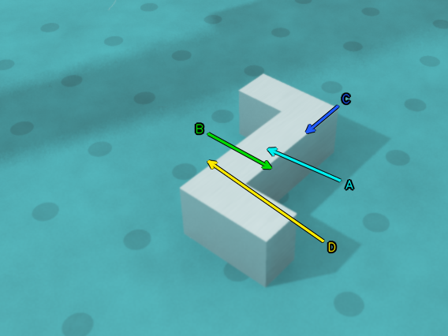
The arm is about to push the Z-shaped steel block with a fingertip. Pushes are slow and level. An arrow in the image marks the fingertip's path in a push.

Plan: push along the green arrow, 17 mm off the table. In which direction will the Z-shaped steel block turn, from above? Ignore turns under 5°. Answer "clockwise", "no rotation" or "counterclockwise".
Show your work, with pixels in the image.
The push goes from (208, 134) to (270, 167).
In the image, it goes mostly right.
The center of mass is at (264, 168).
The push's line passes through the center of mass.
Pushing right, through the center of mass, slides it with almost no turn.
Answer: no rotation
